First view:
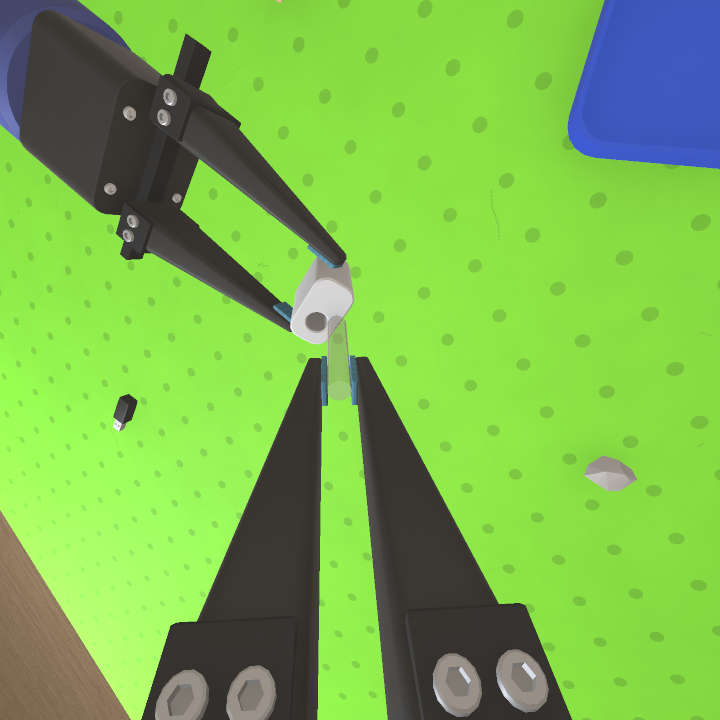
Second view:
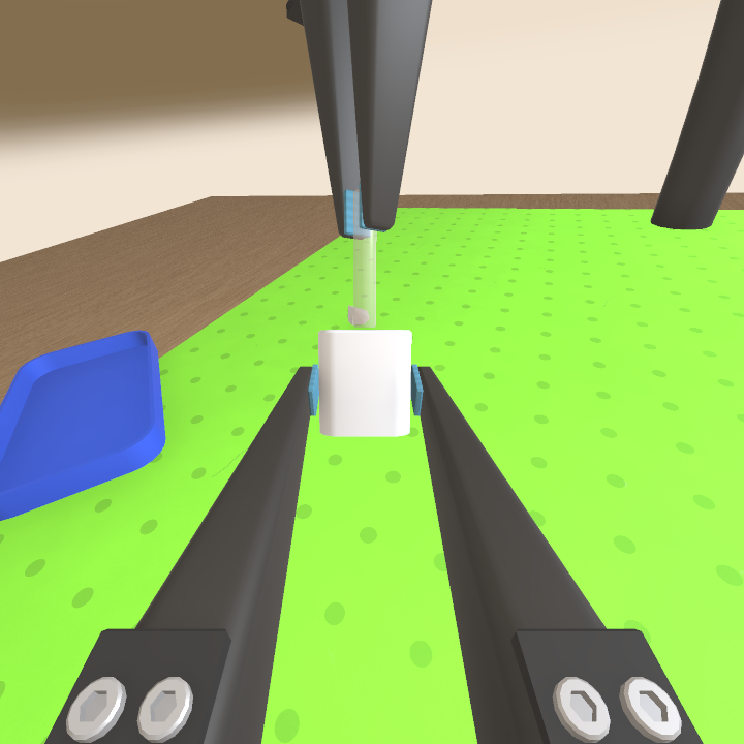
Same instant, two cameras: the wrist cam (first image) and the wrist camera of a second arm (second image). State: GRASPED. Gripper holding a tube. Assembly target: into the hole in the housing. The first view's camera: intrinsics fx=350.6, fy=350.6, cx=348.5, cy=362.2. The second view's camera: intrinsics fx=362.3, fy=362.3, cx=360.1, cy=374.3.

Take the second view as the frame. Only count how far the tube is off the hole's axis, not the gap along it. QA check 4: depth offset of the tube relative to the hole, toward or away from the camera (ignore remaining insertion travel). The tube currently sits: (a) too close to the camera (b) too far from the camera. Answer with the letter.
b
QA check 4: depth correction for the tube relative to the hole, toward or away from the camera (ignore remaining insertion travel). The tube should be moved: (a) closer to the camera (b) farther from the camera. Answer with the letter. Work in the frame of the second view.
a
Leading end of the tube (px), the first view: (336,323)
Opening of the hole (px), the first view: (317,322)
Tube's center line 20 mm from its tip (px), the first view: (337,347)
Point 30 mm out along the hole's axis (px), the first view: (315,361)
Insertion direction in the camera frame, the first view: [-0.05, -0.57, 0.82]
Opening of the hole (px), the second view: (378,330)
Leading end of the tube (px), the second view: (364,327)
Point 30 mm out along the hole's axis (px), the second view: (378,240)
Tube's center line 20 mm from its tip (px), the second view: (364,271)
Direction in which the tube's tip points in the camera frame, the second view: [0.00, 0.99, 0.13]
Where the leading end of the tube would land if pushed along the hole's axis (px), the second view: (364,329)
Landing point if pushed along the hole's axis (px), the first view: (336,322)
